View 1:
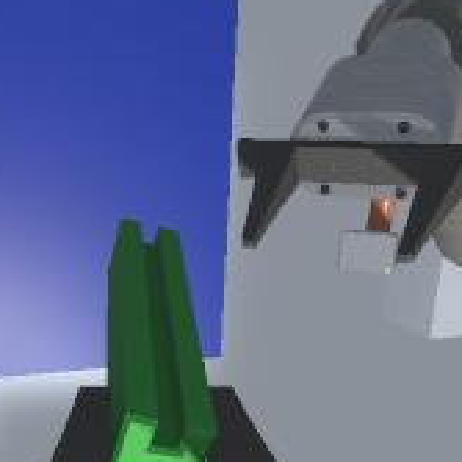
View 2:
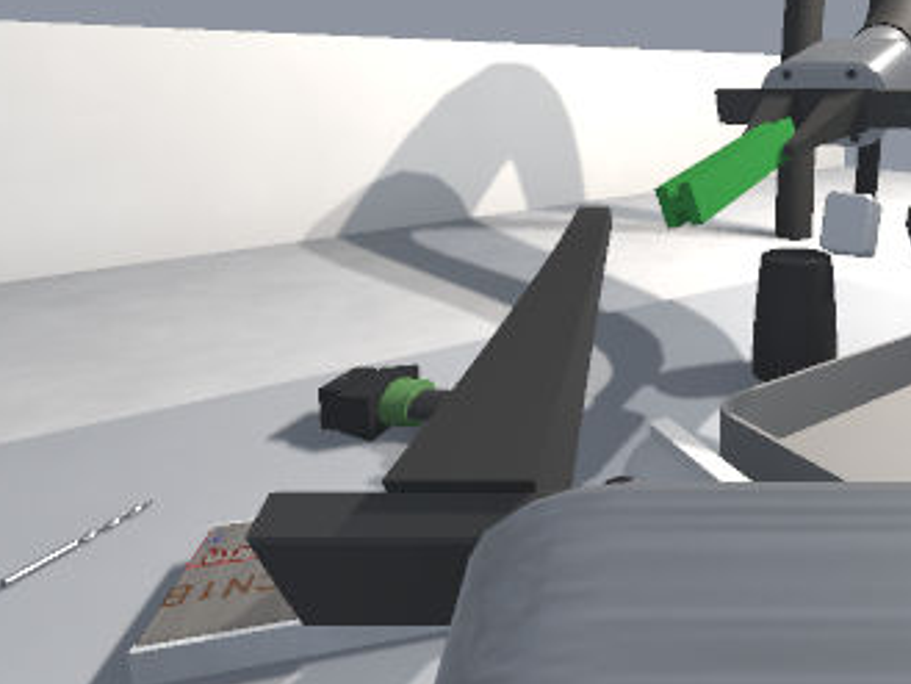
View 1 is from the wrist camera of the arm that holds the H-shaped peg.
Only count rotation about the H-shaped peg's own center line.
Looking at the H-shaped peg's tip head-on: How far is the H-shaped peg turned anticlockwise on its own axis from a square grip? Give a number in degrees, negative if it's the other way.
13.6
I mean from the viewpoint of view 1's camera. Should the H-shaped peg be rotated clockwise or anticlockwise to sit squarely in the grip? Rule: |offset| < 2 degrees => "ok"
anticlockwise
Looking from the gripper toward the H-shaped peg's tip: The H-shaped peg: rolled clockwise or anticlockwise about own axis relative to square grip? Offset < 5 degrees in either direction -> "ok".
clockwise
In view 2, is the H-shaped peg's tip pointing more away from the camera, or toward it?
toward
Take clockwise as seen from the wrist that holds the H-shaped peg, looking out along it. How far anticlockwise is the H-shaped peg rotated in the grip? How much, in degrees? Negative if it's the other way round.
-13.6
